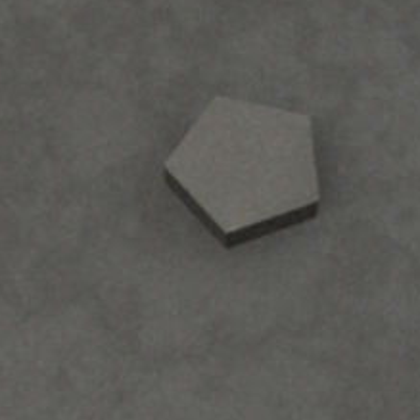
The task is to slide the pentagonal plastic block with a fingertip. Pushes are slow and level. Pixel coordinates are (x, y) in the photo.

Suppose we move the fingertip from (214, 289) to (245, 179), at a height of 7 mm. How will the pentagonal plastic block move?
It slides along with almost no turn.
